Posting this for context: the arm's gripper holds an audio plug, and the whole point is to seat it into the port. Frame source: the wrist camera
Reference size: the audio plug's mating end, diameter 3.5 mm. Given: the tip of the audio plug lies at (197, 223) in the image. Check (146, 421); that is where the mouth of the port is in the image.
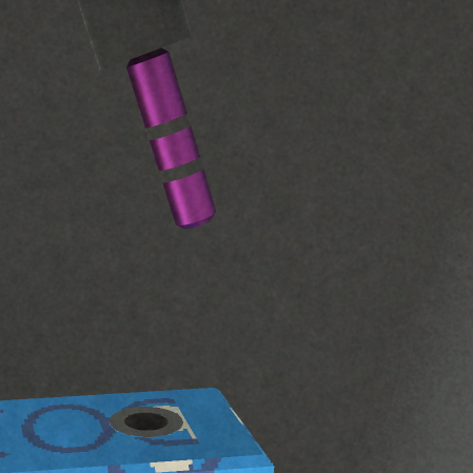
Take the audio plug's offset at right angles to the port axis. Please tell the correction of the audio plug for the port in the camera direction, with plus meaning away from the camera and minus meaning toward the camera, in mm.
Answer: +2 mm
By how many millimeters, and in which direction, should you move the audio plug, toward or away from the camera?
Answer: 2 mm away from the camera
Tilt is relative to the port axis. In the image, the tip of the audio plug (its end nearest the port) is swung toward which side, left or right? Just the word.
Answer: right
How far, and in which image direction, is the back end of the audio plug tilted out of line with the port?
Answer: 19° to the left
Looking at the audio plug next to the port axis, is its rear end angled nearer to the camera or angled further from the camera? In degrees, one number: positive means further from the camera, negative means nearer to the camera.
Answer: 1
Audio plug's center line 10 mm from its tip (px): (161, 103)
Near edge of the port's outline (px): (145, 430)
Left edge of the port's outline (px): (124, 421)
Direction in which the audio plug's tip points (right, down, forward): [0.33, 0.88, 0.33]
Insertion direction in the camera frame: [0.01, 0.92, 0.39]
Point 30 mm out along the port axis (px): (152, 84)
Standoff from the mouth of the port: 0.019 m
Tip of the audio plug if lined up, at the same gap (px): (150, 216)
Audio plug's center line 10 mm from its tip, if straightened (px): (202, 96)
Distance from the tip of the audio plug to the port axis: 0.005 m
